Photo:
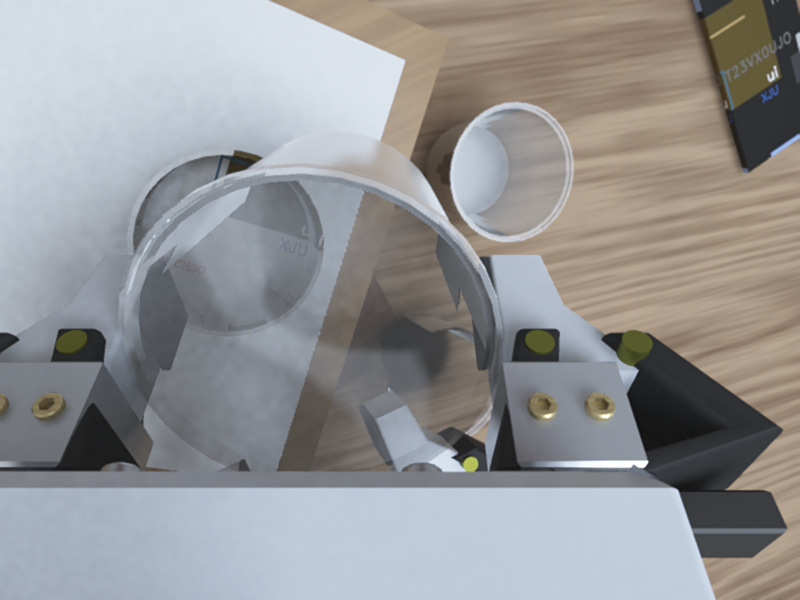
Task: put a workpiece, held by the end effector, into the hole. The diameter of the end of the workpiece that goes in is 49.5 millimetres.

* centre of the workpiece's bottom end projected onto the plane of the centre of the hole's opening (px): x=317, y=218

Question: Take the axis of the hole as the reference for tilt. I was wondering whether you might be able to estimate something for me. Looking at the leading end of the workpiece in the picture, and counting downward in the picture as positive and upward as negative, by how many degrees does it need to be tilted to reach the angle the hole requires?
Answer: +15.0°

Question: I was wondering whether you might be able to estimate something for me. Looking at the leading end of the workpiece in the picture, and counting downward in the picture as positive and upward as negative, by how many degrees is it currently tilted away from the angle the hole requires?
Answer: -15.0°
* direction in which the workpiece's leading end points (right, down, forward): [0.00, -0.49, 0.87]

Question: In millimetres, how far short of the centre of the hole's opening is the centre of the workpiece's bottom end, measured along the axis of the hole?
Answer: Can't tell exactly from nearly end-on: about 27 to 45 mm. A side view would settle it.

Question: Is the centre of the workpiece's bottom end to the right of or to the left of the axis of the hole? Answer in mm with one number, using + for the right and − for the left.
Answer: 25.9

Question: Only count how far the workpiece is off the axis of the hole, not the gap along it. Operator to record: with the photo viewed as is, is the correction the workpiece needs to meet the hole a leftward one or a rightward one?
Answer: Leftward
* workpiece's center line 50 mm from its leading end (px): x=314, y=348

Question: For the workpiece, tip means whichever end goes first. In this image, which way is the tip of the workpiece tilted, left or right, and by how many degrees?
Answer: Right, 16.5 degrees

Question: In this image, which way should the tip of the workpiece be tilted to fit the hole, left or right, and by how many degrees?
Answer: Left, 16.5 degrees
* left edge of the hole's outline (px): x=133, y=250
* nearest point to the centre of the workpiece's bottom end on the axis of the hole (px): x=233, y=268
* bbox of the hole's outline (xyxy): [133, 155, 318, 331]
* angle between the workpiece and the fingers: 17.9°
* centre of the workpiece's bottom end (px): x=340, y=233

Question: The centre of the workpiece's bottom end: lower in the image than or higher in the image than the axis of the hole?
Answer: higher

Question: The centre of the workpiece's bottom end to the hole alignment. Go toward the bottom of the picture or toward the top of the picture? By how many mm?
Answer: down, 7.3 mm
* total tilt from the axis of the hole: 22.6°
